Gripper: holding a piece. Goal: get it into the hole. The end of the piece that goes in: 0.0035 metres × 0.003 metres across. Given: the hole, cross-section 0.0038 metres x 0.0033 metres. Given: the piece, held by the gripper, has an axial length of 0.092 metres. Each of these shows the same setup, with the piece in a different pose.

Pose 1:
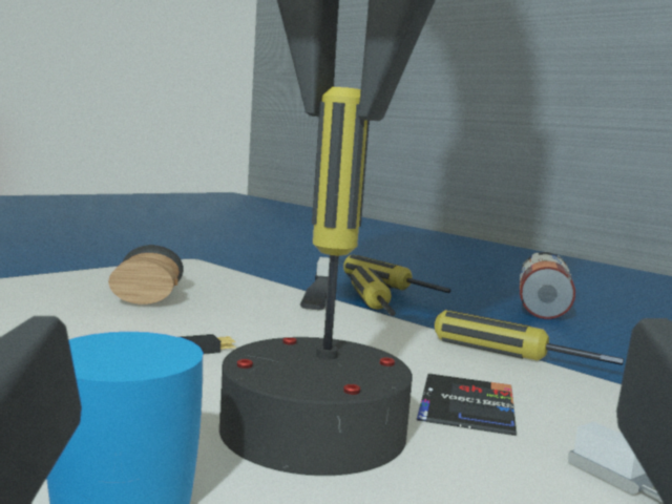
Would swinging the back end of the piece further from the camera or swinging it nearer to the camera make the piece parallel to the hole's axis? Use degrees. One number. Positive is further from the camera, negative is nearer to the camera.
0
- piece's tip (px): (327, 347)
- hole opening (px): (327, 348)
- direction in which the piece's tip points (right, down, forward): [-0.07, 0.98, 0.19]

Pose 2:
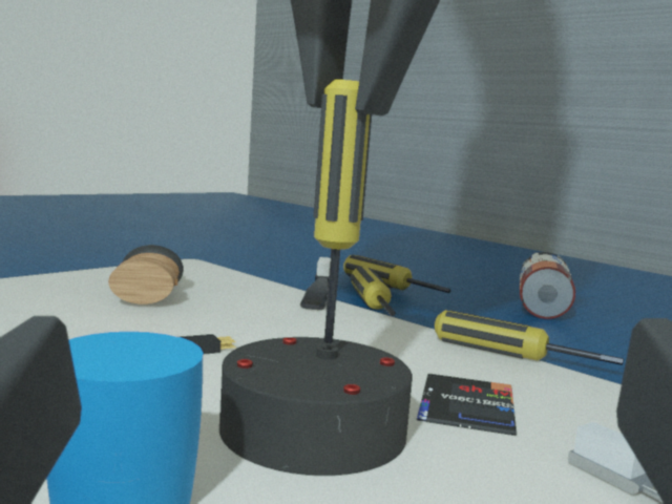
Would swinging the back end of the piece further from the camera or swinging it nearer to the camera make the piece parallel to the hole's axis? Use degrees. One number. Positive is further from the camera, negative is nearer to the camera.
0
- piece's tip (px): (328, 342)
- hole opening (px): (327, 348)
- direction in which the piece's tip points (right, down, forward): [-0.08, 0.98, 0.18]
